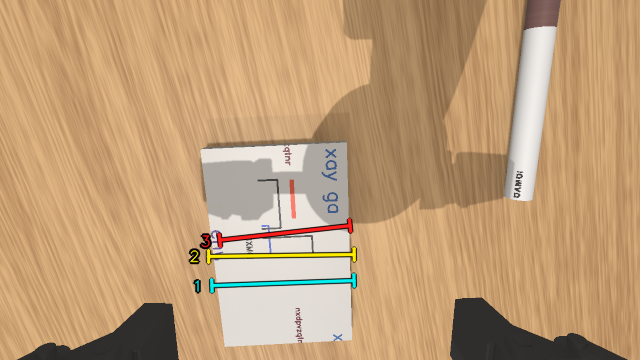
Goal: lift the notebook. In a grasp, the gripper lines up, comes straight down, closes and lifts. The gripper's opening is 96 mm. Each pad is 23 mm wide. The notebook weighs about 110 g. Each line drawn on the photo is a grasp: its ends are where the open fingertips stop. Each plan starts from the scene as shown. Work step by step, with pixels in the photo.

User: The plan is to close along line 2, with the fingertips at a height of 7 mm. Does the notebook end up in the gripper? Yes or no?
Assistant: Open fingertips: (208, 256) and (354, 254)
Way in: clear.
The fingers overlap it by 5 mm from their tips.
Width at the pads: 87 mm
Once gripped, the pads press on it head-on.
Weight: about 110 g
Center of mass: (282, 247), 5 mm horizontally from the middle of where it's gripped
The pads can hold that.
Answer: Yes

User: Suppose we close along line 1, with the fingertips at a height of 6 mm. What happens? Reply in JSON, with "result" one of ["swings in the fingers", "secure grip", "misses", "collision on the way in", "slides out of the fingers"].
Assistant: Open fingertips: (211, 285) and (354, 280)
Way in: clear.
The fingers overlap it by 5 mm from their tips.
Width at the pads: 87 mm
Once gripped, the pads press on it head-on.
Weight: about 110 g
Center of mass: (282, 247), 25 mm horizontally from the middle of where it's gripped
The pads can hold that.
Answer: {"result": "secure grip"}
